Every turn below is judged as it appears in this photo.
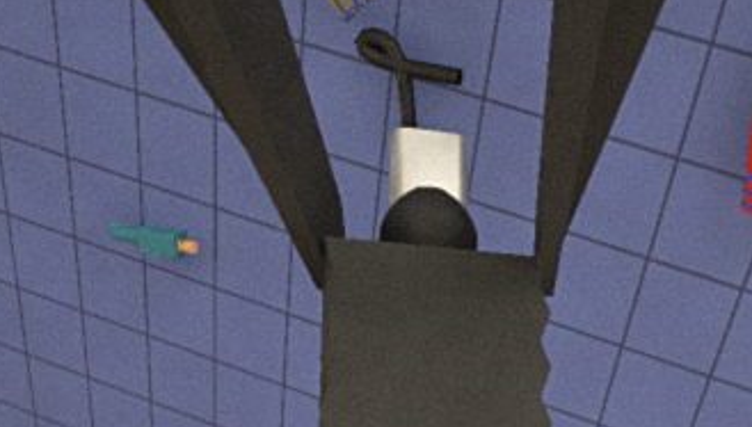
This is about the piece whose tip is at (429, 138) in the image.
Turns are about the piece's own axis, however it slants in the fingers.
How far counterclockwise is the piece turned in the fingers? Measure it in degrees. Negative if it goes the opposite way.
-11
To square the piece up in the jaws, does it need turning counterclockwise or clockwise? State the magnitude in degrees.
Counterclockwise, 11 degrees
